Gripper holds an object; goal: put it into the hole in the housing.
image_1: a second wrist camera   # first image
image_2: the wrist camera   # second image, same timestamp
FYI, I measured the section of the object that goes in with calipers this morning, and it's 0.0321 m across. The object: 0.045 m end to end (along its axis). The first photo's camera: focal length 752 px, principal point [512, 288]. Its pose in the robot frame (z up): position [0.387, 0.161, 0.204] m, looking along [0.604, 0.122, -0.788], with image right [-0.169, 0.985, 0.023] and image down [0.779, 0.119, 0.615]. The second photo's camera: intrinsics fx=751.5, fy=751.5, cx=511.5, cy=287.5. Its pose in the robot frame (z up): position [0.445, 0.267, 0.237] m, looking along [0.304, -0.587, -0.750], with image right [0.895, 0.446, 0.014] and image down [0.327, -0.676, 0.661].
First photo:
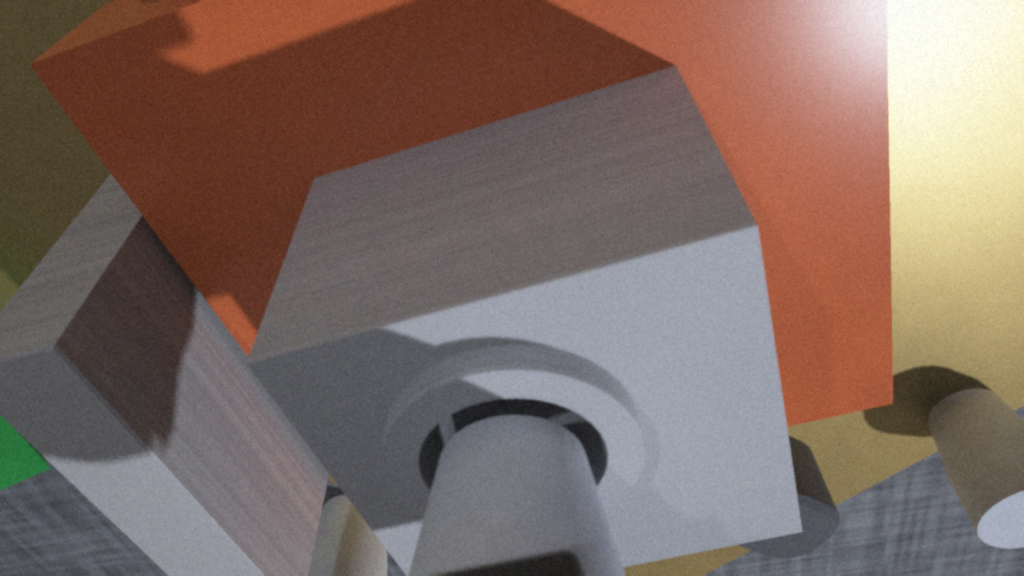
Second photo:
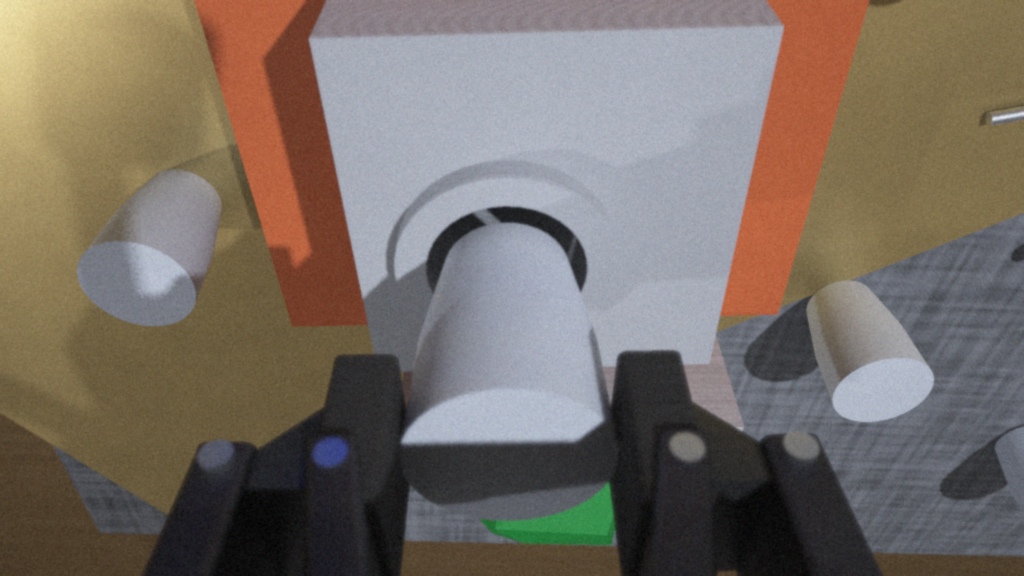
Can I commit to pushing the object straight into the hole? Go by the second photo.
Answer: Yes. It's lined up and straight, so slide it straight in.
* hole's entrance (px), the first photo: [513, 464]
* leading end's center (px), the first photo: [512, 465]
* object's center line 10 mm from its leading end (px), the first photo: [514, 515]
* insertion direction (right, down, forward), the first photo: [-0.02, -0.62, 0.79]
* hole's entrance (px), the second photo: [506, 272]
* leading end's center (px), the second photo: [506, 273]
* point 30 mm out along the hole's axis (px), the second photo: [508, 386]
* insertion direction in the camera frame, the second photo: [-0.01, -0.66, 0.75]
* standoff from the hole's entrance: 0.02 cm
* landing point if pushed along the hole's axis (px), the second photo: [506, 272]
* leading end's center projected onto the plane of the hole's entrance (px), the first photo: [512, 464]
